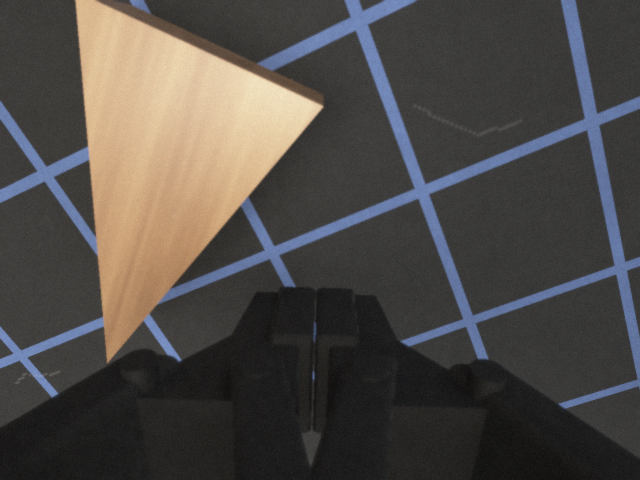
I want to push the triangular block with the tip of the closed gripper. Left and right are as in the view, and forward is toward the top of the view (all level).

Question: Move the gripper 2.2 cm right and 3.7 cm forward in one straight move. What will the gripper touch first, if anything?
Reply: Nothing

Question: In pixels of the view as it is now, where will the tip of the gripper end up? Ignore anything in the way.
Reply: (457, 133)

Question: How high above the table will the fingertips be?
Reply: 1.4 cm

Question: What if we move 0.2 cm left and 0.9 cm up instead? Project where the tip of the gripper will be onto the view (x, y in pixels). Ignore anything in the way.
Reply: (299, 361)

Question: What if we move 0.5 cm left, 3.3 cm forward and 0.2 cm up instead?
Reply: (278, 161)
